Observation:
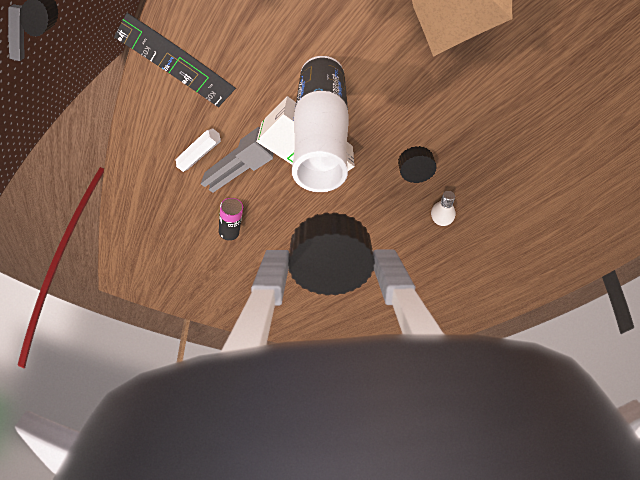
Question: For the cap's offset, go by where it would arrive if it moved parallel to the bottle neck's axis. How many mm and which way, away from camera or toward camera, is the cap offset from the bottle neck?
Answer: 5 mm away from the camera.
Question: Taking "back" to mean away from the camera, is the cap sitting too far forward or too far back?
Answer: too far back
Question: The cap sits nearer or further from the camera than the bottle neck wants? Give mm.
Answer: Further, 5 mm.
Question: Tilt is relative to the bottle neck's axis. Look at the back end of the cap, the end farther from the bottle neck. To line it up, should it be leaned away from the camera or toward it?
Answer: Away
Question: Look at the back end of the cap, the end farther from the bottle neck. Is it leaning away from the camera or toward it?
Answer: Toward it
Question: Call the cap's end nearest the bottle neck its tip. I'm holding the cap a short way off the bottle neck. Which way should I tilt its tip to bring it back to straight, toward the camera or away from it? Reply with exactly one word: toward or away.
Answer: toward
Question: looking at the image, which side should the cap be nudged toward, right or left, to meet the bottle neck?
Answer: left
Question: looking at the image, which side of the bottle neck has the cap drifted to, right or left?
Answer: right
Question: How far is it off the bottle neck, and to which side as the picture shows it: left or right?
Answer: 6 mm to the right
